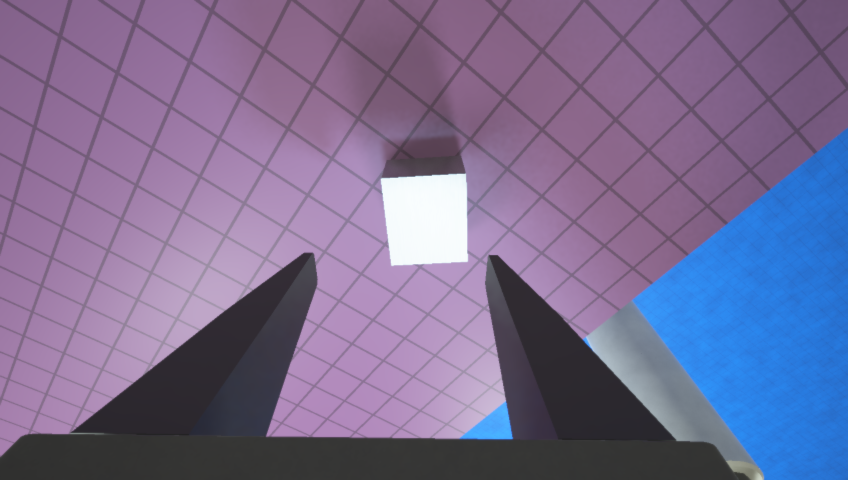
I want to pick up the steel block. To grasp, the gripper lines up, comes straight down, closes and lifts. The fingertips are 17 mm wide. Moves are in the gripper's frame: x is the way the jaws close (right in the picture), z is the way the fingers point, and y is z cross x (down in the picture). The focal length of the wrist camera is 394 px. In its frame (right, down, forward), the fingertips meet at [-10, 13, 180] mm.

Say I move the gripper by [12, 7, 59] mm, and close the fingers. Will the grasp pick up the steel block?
No
